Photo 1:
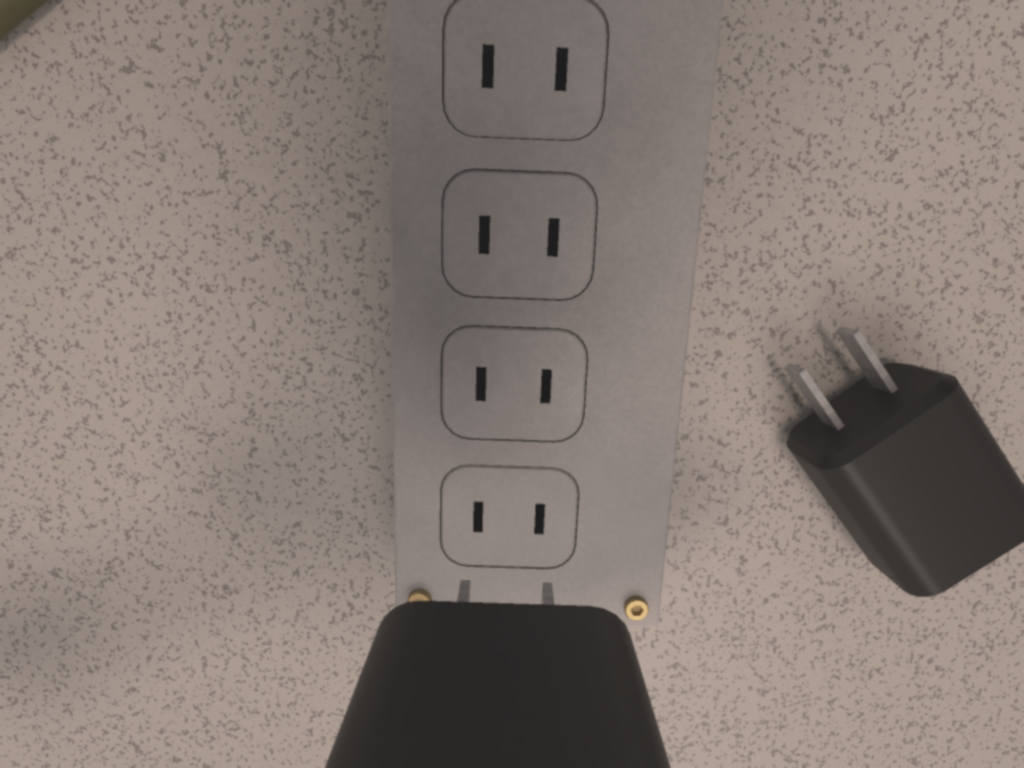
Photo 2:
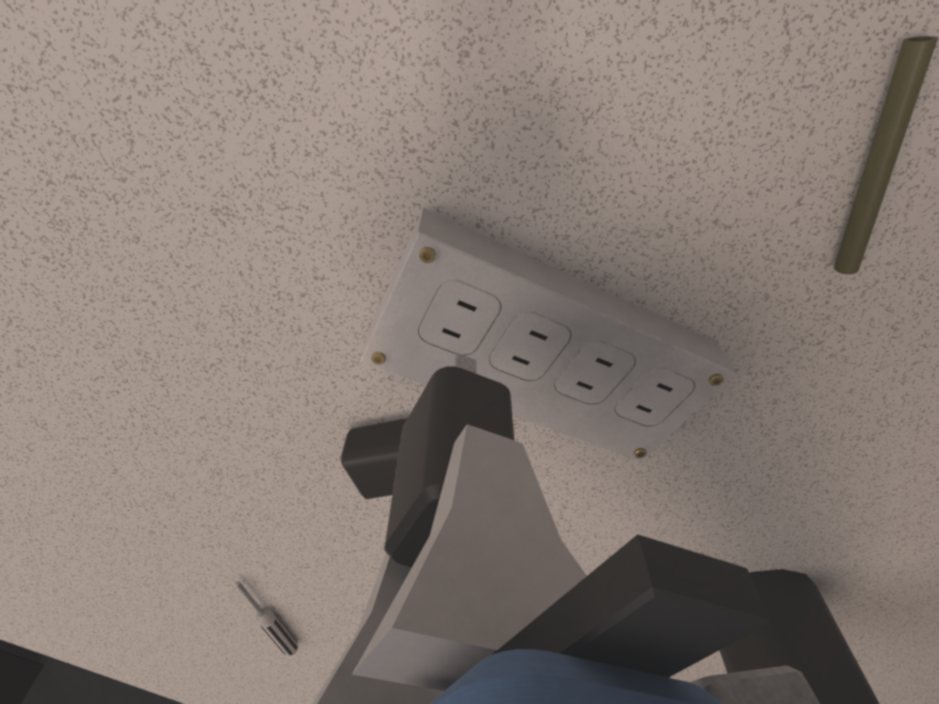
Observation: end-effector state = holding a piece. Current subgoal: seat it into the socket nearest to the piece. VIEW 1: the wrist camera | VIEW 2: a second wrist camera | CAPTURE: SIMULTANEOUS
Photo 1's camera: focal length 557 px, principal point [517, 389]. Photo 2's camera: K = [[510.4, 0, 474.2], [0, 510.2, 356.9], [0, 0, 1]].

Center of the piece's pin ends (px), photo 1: [505, 598]
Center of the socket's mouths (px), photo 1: [508, 518]
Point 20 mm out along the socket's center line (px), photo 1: [507, 570]
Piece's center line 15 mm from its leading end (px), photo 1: [503, 665]
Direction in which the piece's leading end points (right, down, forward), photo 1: [0.00, -0.22, 0.97]
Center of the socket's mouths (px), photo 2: [459, 319]
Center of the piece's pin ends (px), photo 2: [456, 372]
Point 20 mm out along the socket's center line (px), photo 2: [457, 355]
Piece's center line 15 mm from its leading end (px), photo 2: [455, 406]
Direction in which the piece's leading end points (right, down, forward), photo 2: [0.00, -0.62, 0.78]
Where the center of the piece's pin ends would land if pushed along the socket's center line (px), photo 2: [459, 319]
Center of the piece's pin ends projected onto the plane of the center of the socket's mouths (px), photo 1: [508, 518]

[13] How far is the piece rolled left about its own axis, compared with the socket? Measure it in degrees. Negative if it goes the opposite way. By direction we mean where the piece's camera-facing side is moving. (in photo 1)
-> 0

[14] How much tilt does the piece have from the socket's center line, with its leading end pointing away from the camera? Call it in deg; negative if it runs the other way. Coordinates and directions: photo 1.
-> 0

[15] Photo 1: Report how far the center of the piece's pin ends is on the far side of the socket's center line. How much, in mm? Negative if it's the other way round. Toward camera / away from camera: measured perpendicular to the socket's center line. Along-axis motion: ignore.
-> 0.0
